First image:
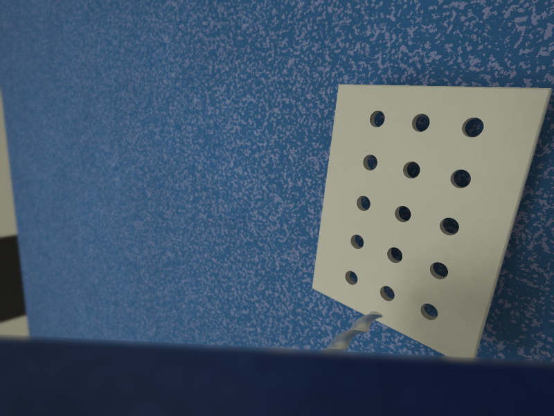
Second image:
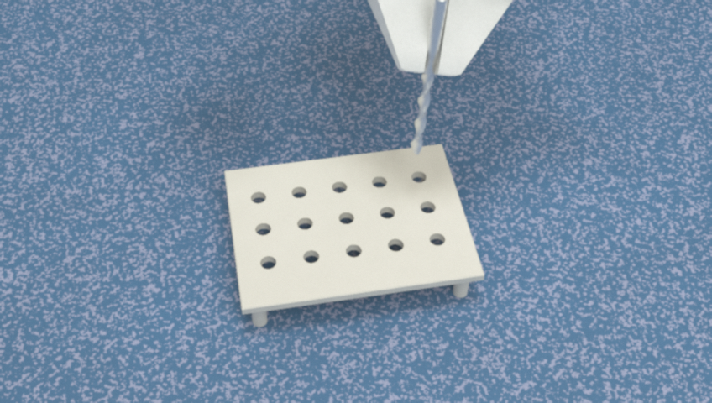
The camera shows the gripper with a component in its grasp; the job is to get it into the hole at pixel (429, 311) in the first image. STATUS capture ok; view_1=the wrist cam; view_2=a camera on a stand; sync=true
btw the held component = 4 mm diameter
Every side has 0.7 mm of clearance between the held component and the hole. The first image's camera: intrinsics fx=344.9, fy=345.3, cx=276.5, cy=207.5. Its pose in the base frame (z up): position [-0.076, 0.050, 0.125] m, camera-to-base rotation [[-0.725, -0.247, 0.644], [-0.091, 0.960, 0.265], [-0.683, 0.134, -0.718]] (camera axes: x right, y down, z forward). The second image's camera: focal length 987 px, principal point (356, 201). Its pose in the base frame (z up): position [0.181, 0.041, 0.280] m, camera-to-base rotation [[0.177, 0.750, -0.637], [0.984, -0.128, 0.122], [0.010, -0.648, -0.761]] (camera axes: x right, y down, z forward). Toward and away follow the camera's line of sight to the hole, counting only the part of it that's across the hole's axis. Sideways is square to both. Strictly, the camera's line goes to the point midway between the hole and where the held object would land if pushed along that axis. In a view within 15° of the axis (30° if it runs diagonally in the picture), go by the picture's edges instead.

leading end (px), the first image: (376, 314)
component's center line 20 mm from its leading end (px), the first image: (335, 347)
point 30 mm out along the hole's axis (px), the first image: (386, 352)
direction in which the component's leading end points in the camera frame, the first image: [0.69, -0.19, 0.69]
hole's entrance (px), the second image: (418, 177)
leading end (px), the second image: (415, 150)
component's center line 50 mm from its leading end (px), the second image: (434, 35)
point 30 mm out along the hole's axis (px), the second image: (424, 117)
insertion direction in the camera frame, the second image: [-0.01, 0.65, 0.76]
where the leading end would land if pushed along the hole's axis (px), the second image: (411, 194)
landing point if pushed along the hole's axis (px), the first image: (408, 290)
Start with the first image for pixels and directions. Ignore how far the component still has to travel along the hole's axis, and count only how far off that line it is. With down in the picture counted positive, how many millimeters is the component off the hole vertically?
-8.8 mm
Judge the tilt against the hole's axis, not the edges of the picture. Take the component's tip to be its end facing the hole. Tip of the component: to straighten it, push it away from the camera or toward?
Away
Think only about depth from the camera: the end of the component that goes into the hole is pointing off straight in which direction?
Toward the camera
